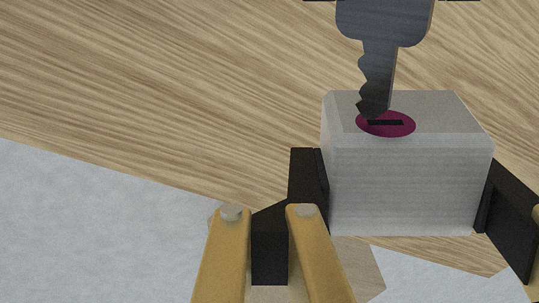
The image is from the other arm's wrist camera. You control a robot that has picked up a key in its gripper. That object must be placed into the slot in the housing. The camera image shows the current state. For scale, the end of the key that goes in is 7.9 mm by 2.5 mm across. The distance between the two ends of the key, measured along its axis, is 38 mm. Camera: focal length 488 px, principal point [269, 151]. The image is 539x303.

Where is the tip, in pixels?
[369, 117]
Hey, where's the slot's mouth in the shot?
[385, 122]
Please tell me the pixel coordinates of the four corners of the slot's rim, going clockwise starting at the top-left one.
[366, 119], [401, 119], [404, 125], [368, 125]
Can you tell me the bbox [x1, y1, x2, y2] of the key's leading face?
[363, 113, 376, 120]
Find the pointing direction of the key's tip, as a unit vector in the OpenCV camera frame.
[0.00, 0.85, 0.52]
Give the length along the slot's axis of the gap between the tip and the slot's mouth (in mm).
1.5
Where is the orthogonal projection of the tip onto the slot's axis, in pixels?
[386, 116]
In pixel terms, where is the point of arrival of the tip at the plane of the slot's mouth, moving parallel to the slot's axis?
[369, 122]
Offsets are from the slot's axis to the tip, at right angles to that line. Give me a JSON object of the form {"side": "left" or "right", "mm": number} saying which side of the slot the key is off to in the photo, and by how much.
{"side": "left", "mm": 3.7}
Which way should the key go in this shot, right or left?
It should go right.
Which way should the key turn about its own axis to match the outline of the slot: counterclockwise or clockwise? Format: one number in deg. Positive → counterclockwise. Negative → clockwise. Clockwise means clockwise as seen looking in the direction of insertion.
28.4
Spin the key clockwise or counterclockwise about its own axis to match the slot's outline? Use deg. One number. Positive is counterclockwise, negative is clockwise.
28.4
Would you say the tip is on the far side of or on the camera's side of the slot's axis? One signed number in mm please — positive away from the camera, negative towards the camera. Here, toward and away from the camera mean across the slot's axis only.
-1.0
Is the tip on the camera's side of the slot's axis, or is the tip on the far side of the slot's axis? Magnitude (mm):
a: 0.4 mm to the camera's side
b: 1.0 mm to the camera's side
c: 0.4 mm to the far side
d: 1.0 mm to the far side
b
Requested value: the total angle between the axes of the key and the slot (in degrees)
0.1
